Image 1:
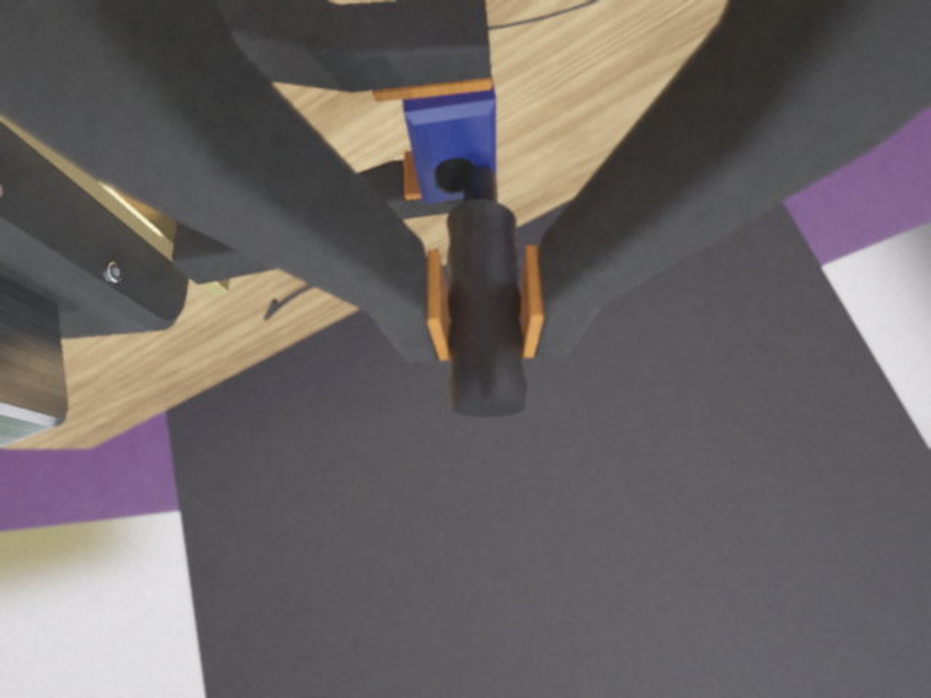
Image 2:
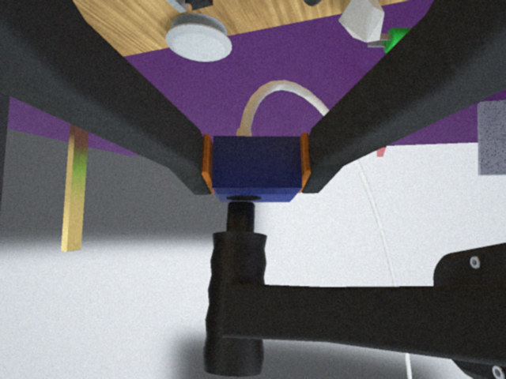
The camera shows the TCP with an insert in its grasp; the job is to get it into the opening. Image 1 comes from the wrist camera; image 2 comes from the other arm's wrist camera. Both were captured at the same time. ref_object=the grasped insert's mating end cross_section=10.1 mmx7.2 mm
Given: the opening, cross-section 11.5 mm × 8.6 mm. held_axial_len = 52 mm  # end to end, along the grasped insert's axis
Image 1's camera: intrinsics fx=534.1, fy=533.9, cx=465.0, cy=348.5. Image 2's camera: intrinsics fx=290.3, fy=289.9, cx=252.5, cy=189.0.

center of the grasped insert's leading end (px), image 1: (480, 179)
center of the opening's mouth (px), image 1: (455, 176)
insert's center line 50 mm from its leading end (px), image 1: (487, 396)
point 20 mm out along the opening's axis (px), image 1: (467, 253)
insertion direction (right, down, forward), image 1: [-0.13, -0.93, 0.35]
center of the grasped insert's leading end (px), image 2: (241, 204)
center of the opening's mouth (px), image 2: (243, 198)
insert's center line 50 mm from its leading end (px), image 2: (233, 360)
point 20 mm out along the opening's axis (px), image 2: (243, 257)
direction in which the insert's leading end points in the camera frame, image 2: [0.04, -0.94, 0.33]
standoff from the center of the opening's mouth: 1.0 mm
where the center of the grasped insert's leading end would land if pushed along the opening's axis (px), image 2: (241, 201)
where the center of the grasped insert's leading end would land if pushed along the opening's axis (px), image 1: (479, 175)
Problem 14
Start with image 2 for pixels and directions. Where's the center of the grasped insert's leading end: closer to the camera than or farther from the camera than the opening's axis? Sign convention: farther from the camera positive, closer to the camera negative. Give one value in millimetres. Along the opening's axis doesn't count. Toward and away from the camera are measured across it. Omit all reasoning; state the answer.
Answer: 5.5
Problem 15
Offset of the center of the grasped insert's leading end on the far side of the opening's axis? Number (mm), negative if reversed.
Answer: 5.5
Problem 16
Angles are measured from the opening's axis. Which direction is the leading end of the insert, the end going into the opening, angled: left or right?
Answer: right
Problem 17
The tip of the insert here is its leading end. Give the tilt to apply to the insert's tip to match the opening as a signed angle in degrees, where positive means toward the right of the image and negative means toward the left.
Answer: -3°
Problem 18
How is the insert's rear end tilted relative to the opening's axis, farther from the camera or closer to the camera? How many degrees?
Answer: closer, 6 degrees
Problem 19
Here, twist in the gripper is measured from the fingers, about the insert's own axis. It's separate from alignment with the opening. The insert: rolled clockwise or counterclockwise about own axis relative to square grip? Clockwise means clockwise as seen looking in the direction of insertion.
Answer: counterclockwise
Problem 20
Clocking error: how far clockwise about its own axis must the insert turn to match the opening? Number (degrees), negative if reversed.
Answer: 8
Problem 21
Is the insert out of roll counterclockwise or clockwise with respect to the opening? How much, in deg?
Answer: counterclockwise, 8 degrees
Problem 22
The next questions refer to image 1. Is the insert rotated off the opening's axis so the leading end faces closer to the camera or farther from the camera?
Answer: closer
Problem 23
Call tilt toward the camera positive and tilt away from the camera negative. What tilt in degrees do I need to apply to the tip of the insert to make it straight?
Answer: -2°
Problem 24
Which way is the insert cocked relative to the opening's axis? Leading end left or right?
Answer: right
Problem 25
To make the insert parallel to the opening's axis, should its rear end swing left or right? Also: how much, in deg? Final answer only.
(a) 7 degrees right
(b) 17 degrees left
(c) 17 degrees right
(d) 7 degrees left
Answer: a
